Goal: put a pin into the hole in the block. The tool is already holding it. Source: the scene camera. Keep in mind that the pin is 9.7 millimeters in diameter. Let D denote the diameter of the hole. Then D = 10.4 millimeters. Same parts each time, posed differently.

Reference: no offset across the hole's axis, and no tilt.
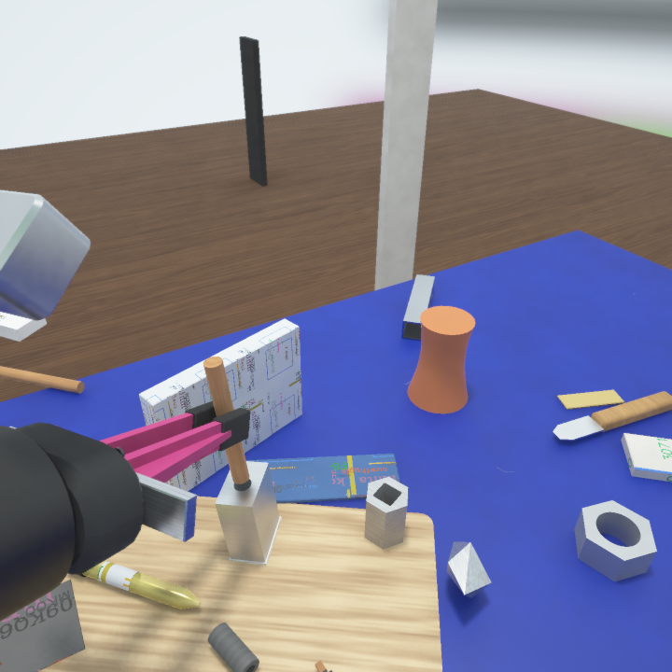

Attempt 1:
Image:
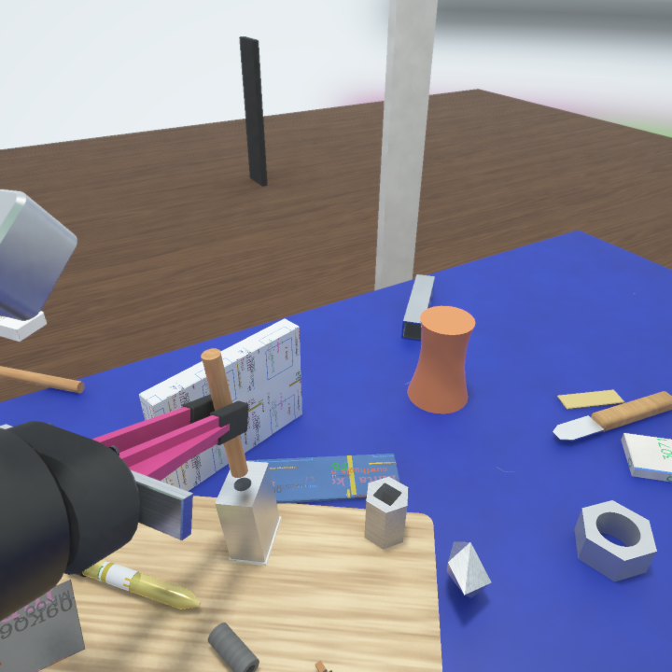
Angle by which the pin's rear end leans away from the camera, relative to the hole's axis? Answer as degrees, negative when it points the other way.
0

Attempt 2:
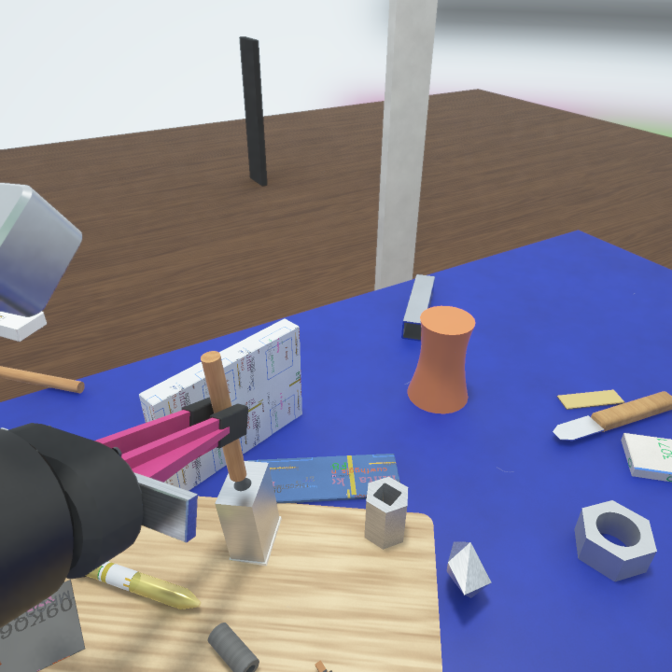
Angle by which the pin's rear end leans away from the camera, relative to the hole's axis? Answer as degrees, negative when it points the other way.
0

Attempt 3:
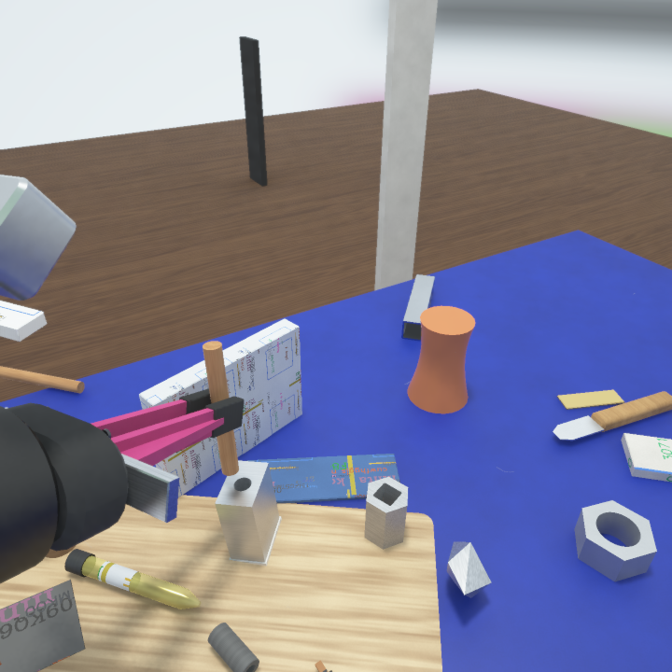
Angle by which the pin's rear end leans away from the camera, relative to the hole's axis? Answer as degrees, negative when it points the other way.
4

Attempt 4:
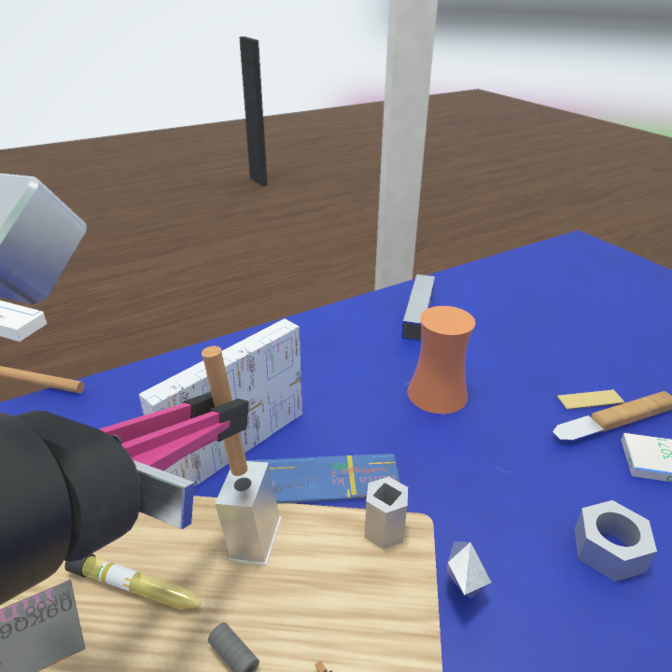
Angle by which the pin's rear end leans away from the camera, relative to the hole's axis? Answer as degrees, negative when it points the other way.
0

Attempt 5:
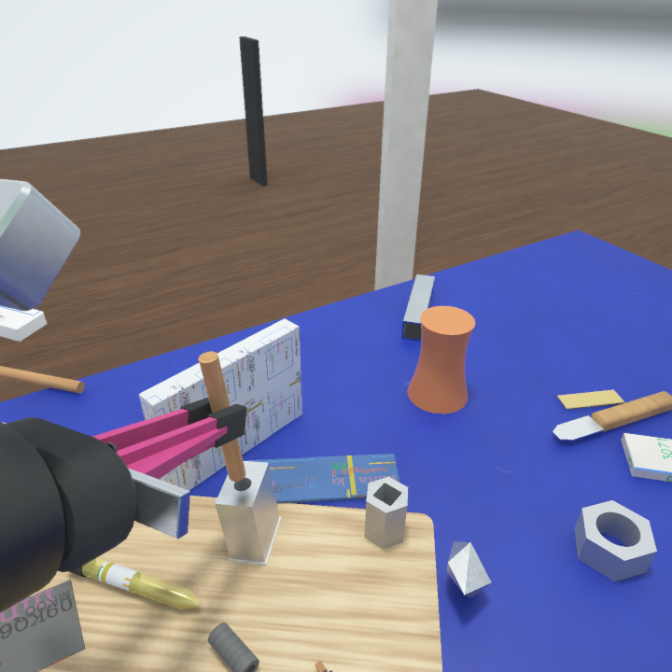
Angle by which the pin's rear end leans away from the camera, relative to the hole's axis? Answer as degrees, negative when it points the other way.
0

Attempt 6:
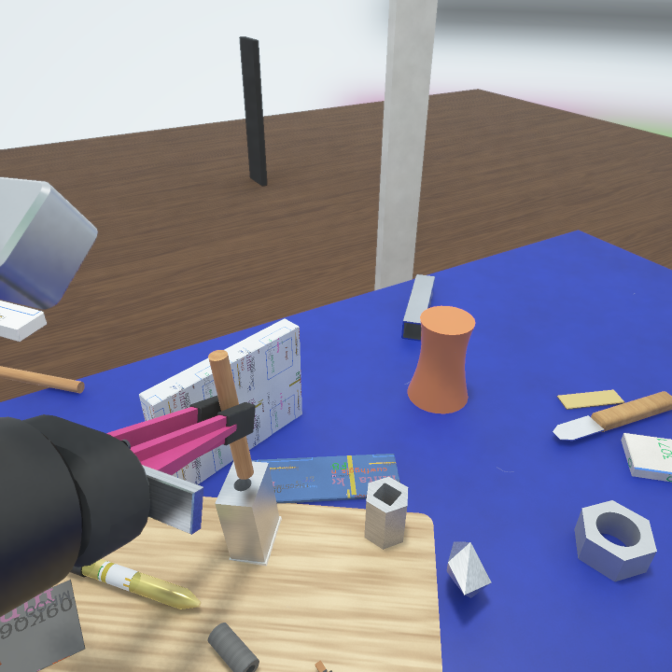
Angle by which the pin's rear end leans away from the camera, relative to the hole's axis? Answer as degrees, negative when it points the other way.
0
